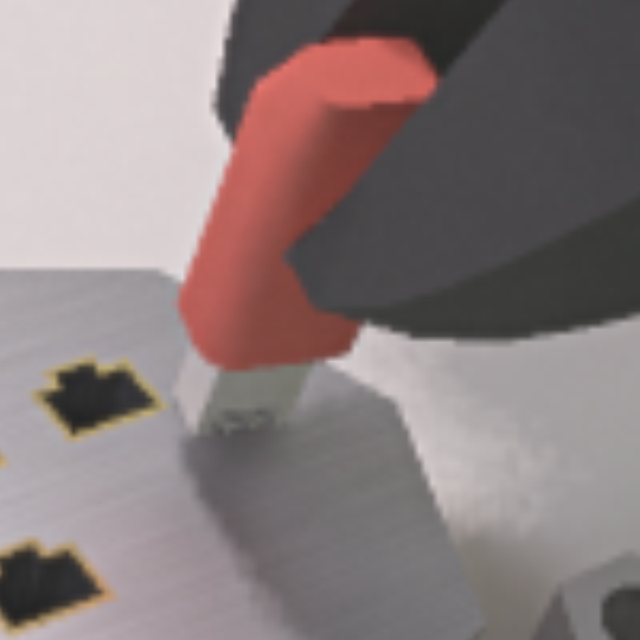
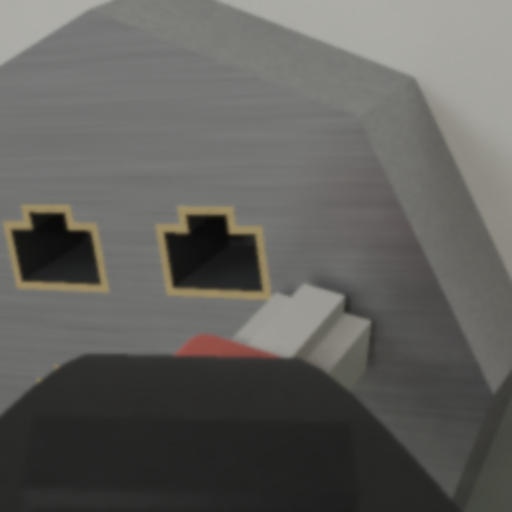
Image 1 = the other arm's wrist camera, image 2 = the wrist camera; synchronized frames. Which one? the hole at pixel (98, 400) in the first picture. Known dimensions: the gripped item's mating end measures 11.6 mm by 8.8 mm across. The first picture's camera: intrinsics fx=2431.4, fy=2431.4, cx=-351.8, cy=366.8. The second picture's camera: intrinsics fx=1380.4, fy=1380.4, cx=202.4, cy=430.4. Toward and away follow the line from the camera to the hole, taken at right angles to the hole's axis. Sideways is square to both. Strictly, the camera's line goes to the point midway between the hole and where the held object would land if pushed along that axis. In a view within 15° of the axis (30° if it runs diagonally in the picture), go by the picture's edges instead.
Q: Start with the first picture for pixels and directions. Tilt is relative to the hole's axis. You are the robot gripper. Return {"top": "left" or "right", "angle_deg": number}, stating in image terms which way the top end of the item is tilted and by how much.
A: {"top": "right", "angle_deg": 3}
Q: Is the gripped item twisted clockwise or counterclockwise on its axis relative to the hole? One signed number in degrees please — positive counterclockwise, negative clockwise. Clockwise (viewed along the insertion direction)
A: -14
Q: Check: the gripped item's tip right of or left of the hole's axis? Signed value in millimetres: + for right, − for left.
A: 14.4
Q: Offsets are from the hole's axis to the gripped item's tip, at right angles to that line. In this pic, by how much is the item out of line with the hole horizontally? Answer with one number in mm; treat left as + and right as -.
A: -14.4 mm
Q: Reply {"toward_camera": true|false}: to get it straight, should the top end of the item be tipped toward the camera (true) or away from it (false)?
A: {"toward_camera": false}
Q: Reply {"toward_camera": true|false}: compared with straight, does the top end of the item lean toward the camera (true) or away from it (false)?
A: {"toward_camera": true}
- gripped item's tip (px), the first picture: x=229, y=408
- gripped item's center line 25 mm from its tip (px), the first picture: x=289, y=264
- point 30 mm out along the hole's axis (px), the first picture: x=150, y=203
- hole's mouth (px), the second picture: x=213, y=261
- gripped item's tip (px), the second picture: x=321, y=330
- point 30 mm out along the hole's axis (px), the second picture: x=73, y=367
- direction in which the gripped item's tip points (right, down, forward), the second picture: [0.47, -0.53, 0.70]
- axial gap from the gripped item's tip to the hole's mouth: 0.5 mm
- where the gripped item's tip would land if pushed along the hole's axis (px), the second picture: x=323, y=328
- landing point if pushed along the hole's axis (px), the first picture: x=228, y=411
